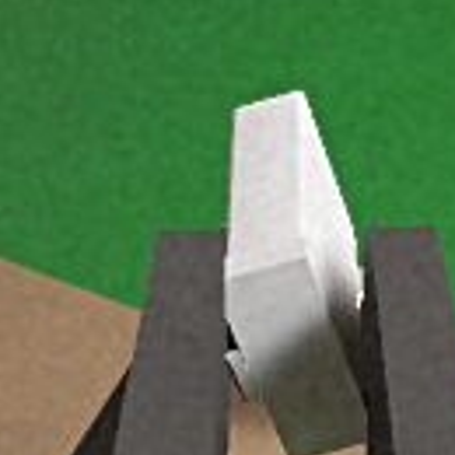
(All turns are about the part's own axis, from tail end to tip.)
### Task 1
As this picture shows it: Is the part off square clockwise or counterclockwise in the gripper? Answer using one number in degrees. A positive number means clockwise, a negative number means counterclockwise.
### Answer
-17.9
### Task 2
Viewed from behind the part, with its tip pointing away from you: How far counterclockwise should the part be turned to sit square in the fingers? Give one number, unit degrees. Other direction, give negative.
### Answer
-17.9
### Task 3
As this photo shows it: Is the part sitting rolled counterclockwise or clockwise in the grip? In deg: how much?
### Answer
17.9° counterclockwise
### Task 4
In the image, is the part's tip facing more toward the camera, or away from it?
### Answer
Away
